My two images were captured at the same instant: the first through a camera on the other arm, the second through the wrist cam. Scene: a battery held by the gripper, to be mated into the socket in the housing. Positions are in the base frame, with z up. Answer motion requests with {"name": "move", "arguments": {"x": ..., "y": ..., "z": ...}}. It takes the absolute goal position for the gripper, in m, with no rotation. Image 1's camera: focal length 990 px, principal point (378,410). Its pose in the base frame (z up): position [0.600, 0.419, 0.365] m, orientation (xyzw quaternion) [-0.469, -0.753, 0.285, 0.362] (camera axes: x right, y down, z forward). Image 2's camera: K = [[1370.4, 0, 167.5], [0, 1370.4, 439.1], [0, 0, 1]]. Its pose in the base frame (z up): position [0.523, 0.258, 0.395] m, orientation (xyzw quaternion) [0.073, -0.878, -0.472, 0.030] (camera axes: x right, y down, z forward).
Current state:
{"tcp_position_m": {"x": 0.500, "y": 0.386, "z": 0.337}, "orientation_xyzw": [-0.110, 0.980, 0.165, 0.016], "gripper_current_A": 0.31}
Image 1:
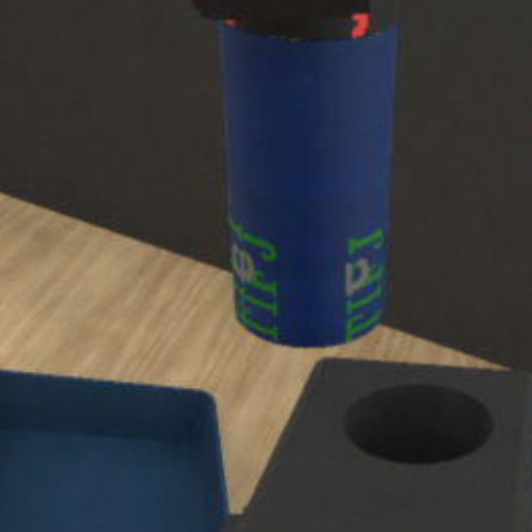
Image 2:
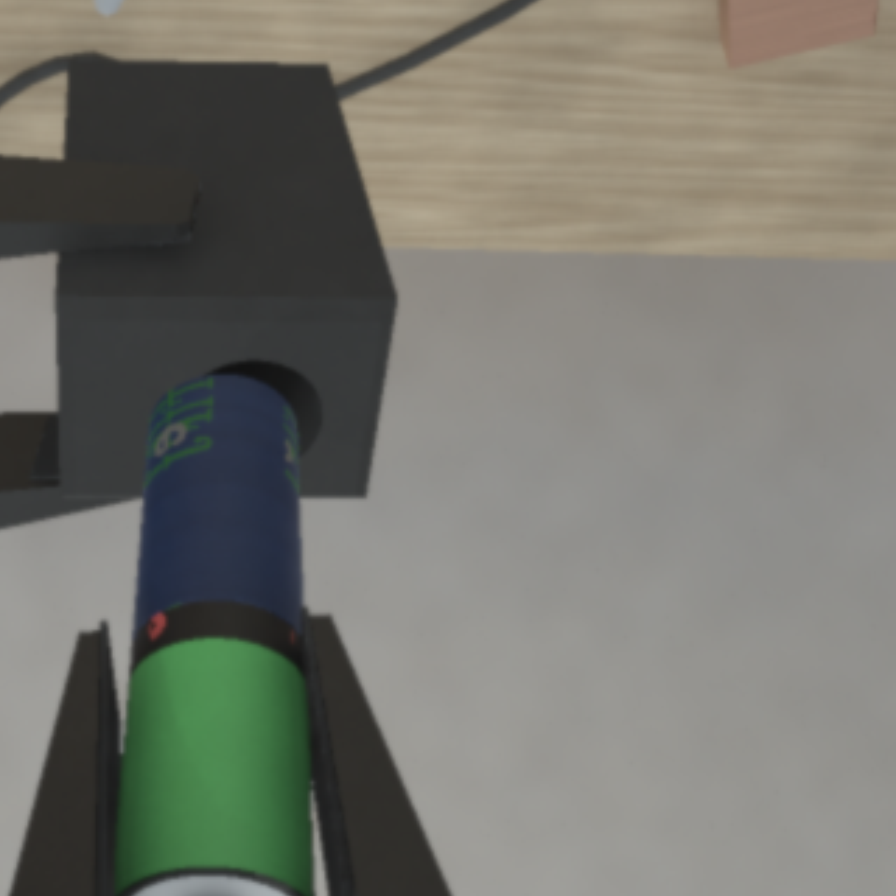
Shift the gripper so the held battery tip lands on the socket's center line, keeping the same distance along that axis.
{"name": "move", "arguments": {"x": 0.493, "y": 0.398, "z": 0.341}}
